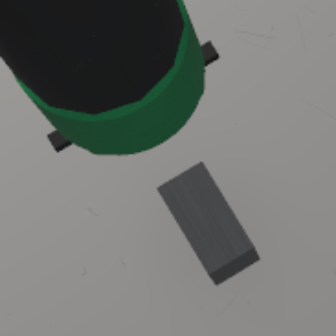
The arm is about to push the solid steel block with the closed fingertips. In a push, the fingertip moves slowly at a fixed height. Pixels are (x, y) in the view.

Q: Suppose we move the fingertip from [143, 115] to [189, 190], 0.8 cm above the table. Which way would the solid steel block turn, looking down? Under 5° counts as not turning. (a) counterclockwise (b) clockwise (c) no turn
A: c
